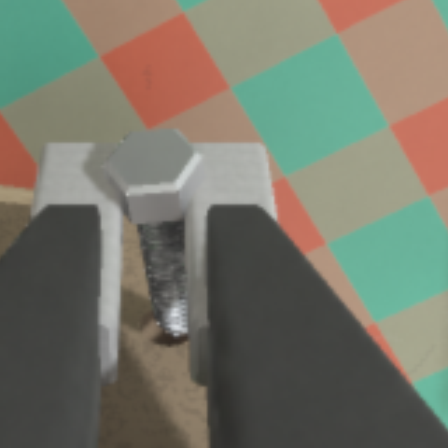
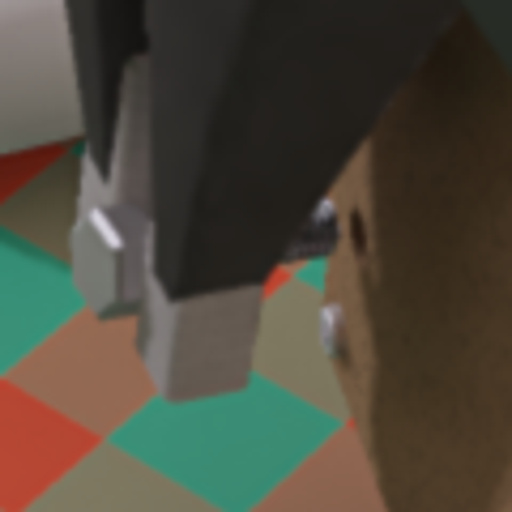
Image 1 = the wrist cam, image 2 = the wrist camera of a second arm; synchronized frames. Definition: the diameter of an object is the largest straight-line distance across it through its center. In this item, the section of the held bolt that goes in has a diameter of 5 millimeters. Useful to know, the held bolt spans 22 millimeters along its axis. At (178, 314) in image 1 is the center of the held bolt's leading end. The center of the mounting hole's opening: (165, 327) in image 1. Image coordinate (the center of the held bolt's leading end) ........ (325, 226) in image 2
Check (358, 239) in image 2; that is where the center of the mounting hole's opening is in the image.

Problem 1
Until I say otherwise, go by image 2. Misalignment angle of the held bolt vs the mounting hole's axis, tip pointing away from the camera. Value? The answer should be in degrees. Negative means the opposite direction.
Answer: 20
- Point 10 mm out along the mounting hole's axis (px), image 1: (179, 245)
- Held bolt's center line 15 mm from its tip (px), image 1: (160, 210)
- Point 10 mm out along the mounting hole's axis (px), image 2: (240, 257)
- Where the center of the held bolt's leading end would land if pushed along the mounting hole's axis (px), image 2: (357, 222)
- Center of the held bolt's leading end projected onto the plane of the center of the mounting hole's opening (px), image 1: (174, 336)
